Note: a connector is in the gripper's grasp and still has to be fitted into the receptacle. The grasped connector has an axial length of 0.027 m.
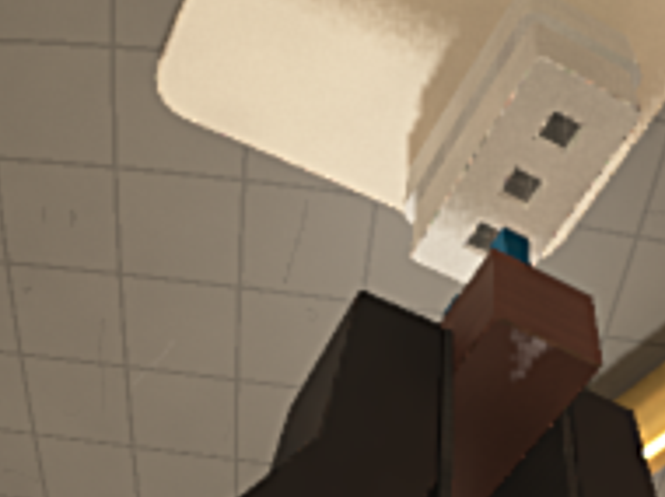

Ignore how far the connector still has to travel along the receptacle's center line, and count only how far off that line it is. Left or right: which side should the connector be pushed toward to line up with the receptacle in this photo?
right
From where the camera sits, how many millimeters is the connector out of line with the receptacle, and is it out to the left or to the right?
9.4 mm, to the left
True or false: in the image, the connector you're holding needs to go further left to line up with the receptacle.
False
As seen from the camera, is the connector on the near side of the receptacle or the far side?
near
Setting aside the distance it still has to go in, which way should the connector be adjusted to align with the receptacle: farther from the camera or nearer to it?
Farther
